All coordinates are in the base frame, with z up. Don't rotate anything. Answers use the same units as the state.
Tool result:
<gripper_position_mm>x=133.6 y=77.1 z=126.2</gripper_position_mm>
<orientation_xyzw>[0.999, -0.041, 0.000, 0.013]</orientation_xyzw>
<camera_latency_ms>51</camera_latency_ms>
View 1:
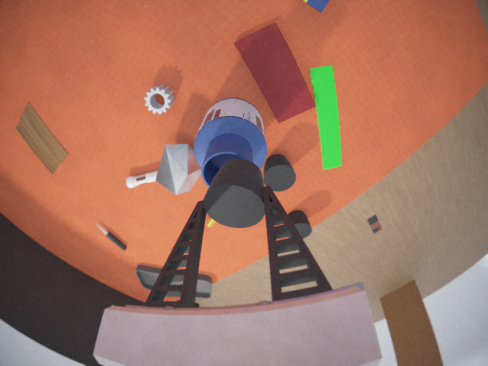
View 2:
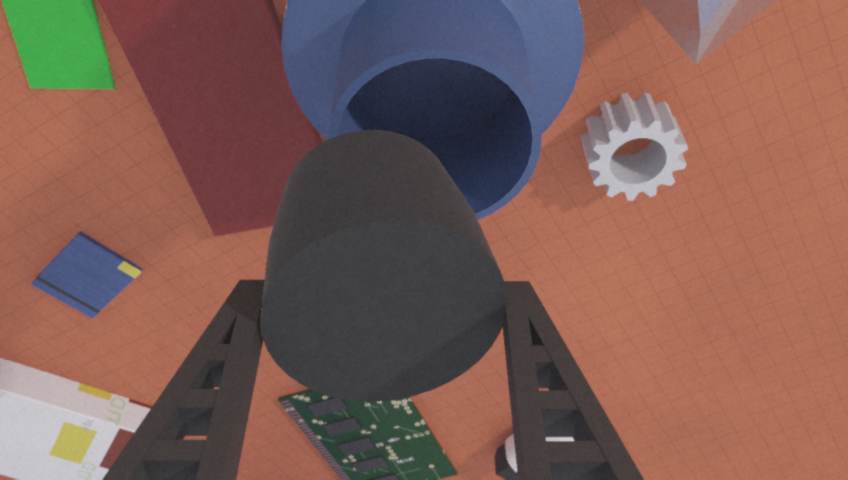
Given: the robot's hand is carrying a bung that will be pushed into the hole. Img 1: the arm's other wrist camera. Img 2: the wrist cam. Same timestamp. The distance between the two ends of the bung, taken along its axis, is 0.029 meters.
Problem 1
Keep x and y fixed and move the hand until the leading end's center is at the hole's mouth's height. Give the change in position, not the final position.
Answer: x=0.0 y=0.0 z=-11.6
